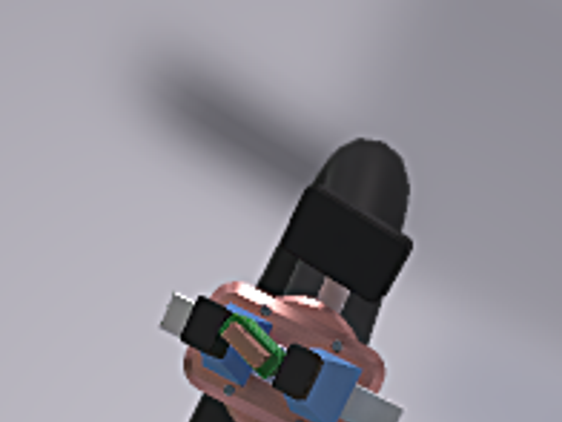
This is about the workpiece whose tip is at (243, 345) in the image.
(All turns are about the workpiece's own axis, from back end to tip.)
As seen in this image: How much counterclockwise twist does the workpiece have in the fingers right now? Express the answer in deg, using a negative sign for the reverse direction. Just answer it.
-19

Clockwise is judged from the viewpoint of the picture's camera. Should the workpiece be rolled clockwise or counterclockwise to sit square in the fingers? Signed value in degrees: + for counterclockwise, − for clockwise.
19

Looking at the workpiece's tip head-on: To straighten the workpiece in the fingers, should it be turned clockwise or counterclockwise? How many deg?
19° counterclockwise

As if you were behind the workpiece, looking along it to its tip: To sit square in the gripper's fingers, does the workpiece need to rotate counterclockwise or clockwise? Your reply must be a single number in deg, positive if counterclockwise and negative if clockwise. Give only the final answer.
-19
